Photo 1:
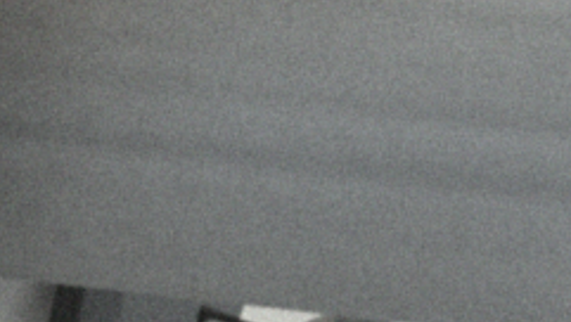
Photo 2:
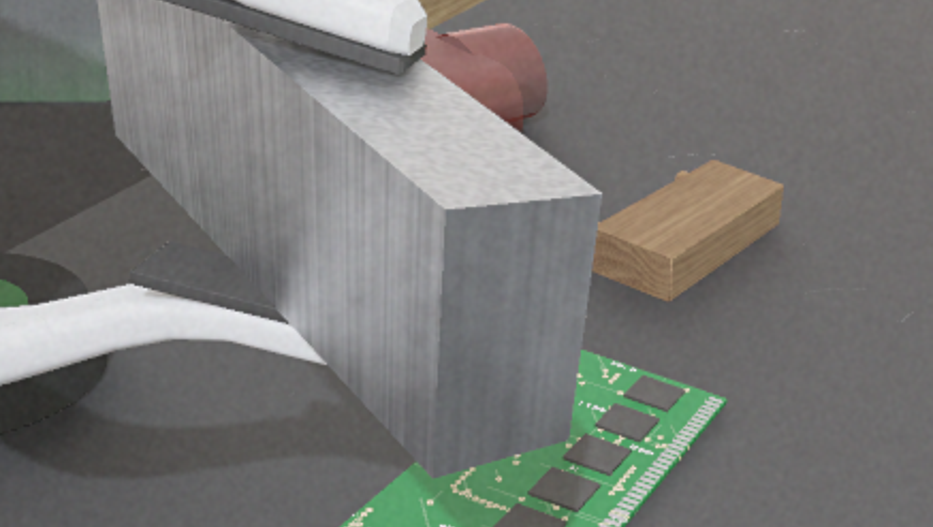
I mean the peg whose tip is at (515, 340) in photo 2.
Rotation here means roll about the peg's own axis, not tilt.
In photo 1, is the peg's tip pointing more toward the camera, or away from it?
away
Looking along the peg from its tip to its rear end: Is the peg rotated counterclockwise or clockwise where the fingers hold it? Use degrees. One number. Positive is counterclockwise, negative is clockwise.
6
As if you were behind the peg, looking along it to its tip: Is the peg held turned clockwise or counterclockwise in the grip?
clockwise
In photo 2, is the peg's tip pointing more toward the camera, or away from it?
toward
